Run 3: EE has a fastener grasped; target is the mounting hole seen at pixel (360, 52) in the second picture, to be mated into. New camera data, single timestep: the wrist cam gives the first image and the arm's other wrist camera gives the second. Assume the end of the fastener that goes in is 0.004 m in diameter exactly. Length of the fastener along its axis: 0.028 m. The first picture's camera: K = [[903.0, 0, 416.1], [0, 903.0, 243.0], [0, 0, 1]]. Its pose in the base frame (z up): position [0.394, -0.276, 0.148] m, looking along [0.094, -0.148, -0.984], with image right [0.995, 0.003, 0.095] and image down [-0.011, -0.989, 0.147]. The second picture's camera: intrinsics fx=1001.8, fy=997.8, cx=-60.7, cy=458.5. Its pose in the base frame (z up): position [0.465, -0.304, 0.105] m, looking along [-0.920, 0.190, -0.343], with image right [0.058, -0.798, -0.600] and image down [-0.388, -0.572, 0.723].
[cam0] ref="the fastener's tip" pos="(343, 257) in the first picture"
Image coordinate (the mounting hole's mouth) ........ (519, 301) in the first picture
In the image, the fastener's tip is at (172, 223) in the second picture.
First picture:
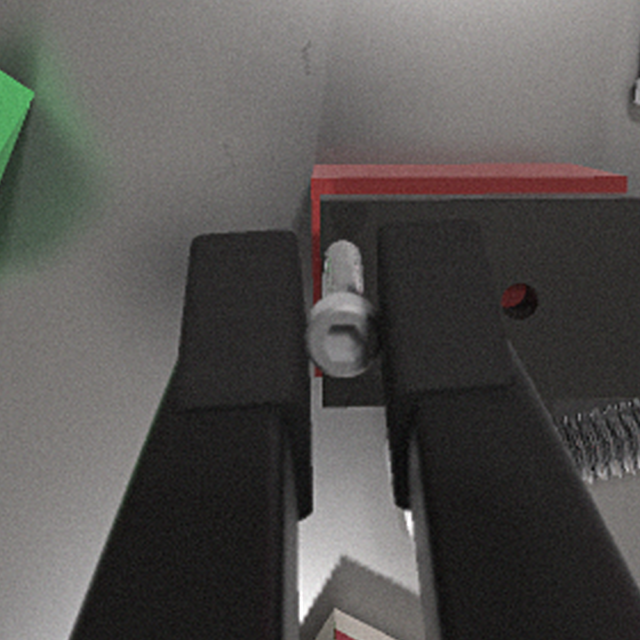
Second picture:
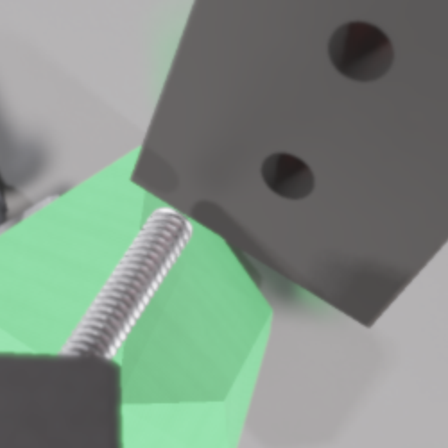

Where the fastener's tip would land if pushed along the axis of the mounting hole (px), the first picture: (342, 253)
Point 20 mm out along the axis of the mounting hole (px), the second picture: (206, 248)

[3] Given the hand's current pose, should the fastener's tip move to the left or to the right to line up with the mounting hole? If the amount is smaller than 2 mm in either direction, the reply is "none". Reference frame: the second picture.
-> Right

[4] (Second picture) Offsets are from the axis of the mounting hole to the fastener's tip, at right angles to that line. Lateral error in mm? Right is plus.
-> -3 mm
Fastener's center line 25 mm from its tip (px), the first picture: (343, 329)
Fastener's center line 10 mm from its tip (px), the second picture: (116, 308)

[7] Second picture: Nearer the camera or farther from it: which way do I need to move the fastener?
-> Nearer the camera.

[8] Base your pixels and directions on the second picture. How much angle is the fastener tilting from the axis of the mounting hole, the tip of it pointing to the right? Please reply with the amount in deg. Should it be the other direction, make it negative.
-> -5

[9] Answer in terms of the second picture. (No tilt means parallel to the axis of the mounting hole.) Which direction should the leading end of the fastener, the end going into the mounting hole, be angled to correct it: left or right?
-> right

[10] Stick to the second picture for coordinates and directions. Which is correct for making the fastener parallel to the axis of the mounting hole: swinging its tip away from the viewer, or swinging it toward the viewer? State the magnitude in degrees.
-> 0 degrees
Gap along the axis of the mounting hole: 3 mm
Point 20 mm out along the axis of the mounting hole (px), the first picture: (563, 345)
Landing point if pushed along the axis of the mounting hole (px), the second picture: (191, 200)

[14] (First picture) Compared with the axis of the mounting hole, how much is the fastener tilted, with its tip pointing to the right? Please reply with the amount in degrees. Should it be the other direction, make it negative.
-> 1

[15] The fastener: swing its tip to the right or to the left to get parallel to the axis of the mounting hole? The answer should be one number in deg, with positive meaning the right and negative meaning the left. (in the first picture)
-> -1
